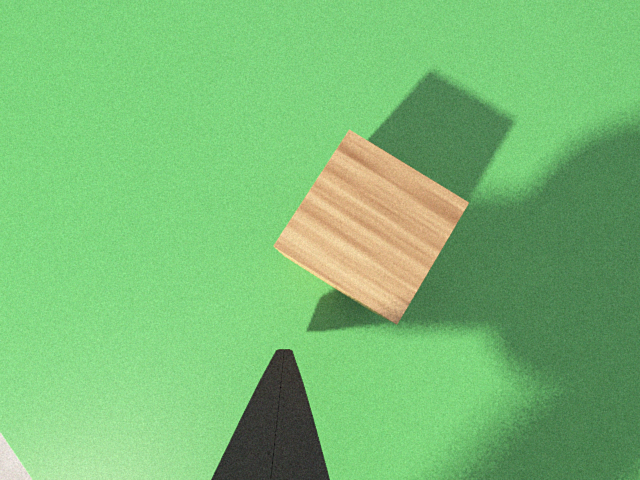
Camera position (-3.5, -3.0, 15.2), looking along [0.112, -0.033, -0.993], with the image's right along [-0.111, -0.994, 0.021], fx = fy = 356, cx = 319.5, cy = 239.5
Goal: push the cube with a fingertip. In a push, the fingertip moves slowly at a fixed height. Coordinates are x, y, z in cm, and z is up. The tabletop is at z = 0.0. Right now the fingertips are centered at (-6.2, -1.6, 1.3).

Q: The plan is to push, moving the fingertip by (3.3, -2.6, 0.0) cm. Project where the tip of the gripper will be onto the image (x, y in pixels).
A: (342, 261)

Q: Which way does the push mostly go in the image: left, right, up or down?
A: up

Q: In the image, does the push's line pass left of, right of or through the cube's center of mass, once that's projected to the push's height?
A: Through it

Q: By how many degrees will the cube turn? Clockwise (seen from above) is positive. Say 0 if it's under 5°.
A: 0

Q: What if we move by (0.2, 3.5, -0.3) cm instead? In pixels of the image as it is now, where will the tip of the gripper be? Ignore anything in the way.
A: (193, 361)
